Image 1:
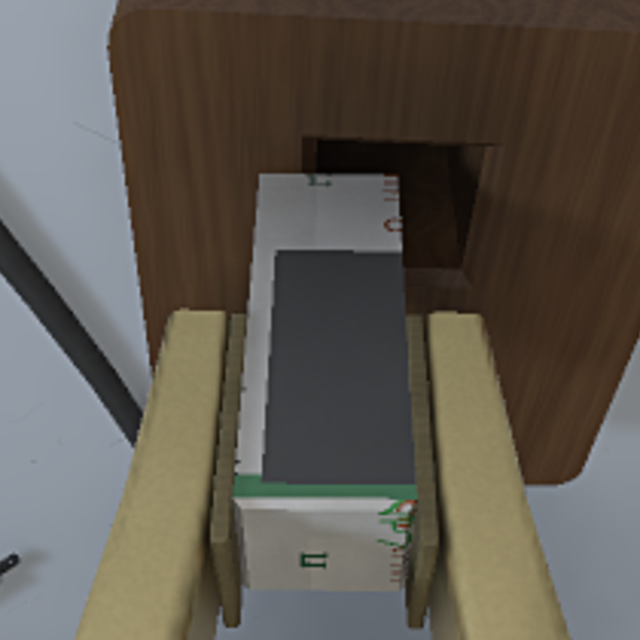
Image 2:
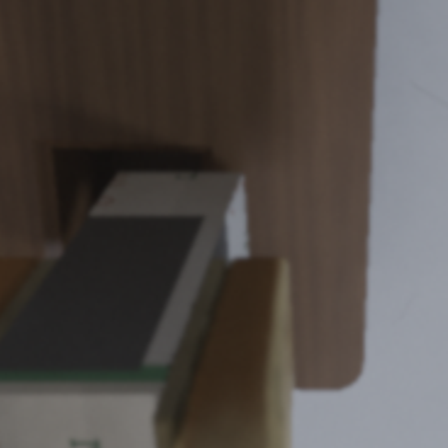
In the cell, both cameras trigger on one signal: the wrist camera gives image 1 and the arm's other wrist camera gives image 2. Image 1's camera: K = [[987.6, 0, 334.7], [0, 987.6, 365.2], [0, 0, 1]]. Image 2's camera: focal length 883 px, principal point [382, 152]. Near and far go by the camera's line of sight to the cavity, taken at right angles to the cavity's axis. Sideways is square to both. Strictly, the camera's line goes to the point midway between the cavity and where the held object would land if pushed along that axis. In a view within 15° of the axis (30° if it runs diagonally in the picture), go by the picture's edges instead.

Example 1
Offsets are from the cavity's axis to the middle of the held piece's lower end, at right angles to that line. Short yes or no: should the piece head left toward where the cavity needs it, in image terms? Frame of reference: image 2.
Yes
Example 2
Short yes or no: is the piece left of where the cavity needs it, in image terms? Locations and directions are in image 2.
No
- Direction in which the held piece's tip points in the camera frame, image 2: [0.00, -0.37, 0.93]
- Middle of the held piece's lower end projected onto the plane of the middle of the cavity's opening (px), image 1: [328, 217]
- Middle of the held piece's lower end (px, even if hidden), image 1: [328, 223]
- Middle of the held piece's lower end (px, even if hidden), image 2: [187, 225]
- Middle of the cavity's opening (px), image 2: [128, 222]
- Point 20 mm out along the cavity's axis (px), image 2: [88, 287]
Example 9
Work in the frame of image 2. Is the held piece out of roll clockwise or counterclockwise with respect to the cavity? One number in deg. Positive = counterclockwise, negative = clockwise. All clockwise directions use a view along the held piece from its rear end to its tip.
2
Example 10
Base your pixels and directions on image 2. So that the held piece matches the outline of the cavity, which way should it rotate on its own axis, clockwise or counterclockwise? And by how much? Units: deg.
Clockwise, 2°
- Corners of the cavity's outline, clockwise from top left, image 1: [316, 148], [488, 155], [462, 278], [310, 272]
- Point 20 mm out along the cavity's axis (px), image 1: [400, 318]
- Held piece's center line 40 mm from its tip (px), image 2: [115, 381]
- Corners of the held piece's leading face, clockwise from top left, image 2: [126, 175], [238, 175], [244, 272], [138, 272]
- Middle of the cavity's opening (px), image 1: [394, 217]
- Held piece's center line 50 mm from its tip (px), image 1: [324, 522]
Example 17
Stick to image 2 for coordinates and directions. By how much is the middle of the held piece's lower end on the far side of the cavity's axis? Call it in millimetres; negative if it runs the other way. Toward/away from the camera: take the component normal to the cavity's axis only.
-4.9
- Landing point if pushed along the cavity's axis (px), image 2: [188, 222]
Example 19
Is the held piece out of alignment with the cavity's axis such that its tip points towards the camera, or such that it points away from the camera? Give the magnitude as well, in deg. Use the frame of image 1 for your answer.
0°
